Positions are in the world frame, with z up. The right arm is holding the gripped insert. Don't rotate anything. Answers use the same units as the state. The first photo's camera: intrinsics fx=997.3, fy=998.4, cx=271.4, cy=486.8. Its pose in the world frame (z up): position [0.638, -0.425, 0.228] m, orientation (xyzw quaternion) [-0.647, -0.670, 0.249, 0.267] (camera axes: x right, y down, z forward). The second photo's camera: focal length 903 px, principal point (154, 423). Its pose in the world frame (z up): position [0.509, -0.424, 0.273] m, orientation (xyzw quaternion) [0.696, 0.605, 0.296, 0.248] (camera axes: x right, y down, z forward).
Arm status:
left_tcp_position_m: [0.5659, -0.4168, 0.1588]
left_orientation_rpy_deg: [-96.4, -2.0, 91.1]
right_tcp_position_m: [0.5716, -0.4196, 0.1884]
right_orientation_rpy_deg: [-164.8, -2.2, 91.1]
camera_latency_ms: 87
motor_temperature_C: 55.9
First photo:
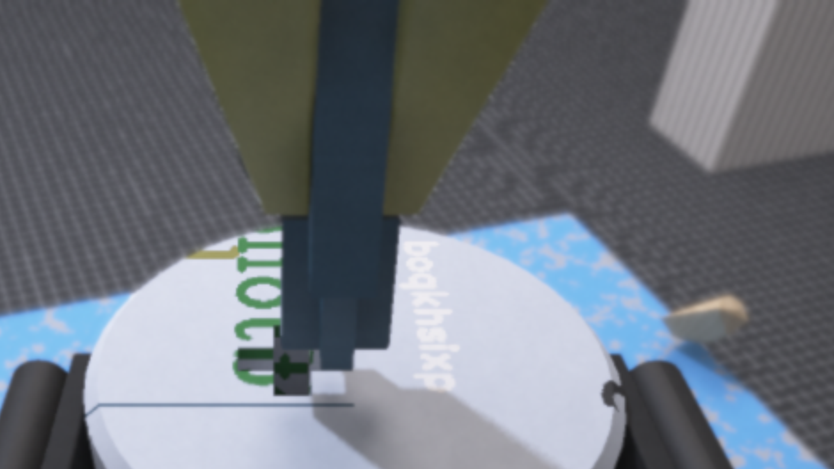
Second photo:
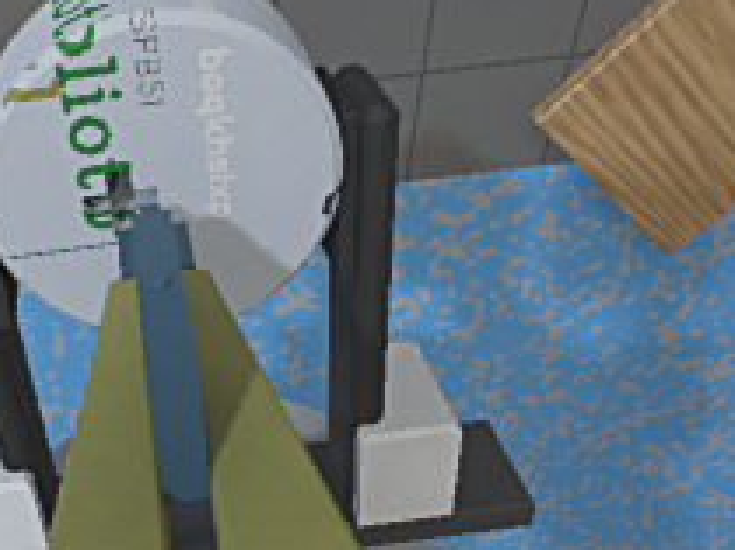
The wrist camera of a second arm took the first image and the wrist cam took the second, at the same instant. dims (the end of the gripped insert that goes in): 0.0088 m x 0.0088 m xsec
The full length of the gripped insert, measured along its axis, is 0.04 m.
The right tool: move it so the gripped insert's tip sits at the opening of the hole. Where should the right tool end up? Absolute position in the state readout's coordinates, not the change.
[0.5691, -0.4229, 0.1842]
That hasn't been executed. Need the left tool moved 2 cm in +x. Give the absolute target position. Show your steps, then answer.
Now at [0.5659, -0.4168, 0.1588]
Move by [0.0200, 0.0000, 0.0000]
x: 0.5659 + 0.0200 = 0.5859
y: -0.4168 + 0.0000 = -0.4168
z: 0.1588 + 0.0000 = 0.1588
So: [0.5859, -0.4168, 0.1588]
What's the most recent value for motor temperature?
55.9 C
